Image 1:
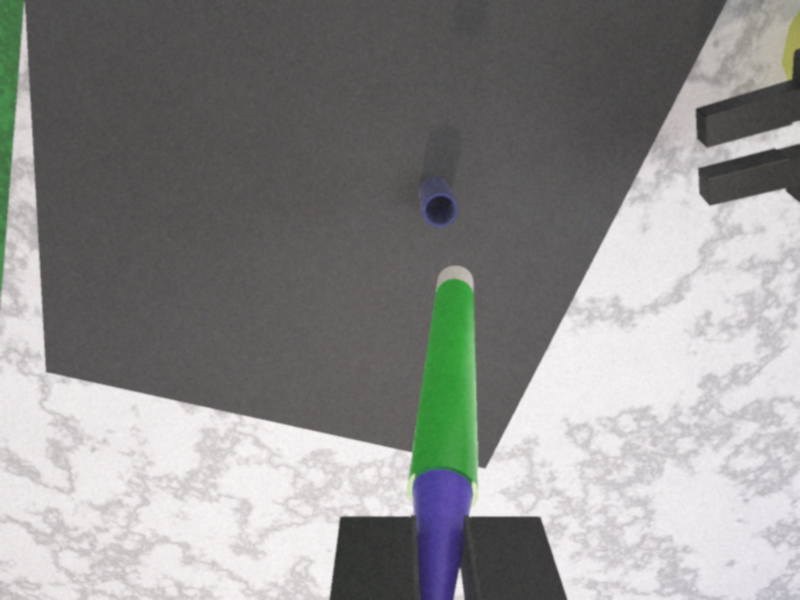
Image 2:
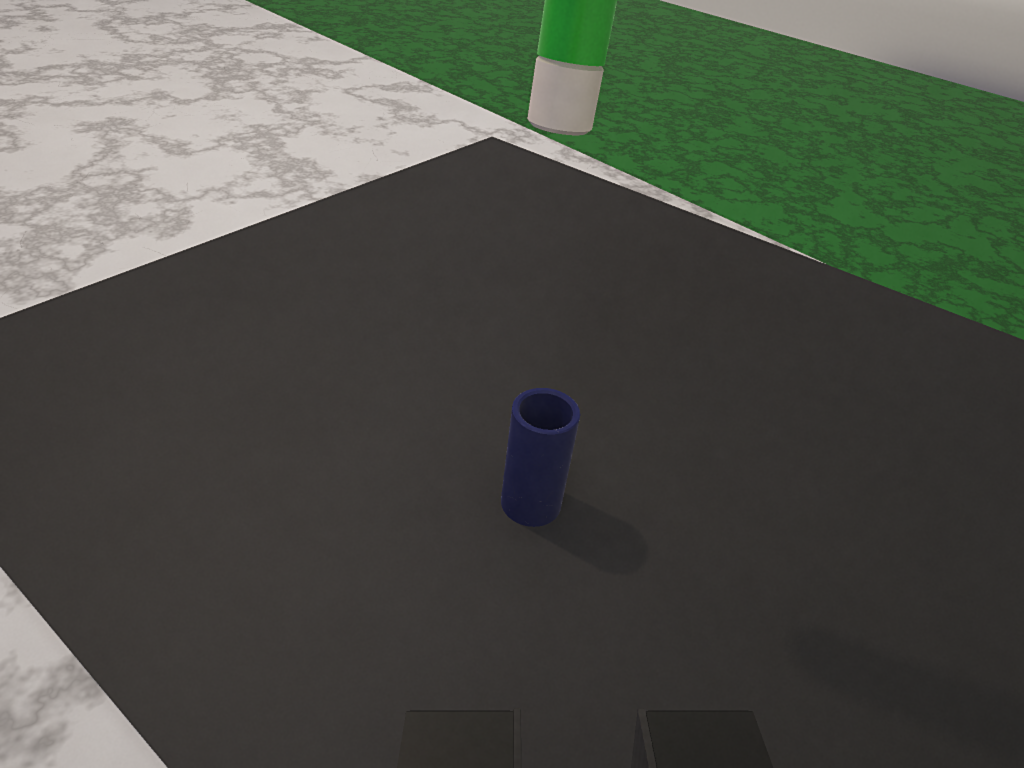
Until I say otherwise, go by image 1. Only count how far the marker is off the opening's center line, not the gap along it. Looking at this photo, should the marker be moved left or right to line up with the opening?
It should be moved right.
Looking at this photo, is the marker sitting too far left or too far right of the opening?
It's sitting too far left.
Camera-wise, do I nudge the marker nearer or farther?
nearer
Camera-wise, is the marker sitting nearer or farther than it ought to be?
farther
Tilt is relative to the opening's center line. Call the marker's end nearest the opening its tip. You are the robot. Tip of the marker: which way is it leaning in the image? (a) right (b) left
a
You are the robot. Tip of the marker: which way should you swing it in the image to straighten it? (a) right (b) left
b
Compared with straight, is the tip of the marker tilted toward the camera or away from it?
The tip is tilted 3° away from the camera.
